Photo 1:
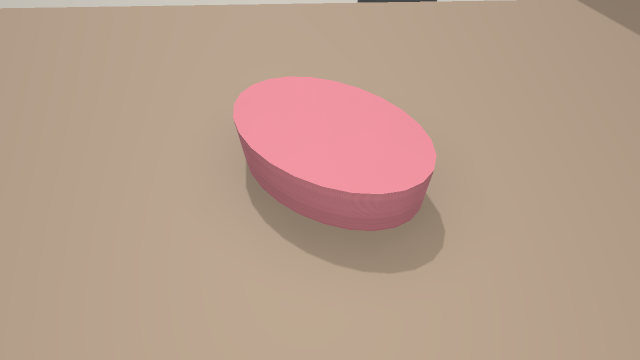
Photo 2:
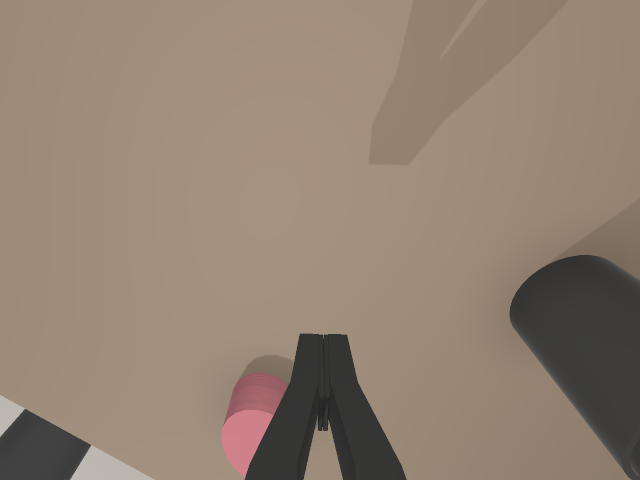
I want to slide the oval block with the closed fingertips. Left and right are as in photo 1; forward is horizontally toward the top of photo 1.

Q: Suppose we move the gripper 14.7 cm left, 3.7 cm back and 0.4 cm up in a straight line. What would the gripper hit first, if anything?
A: Nothing
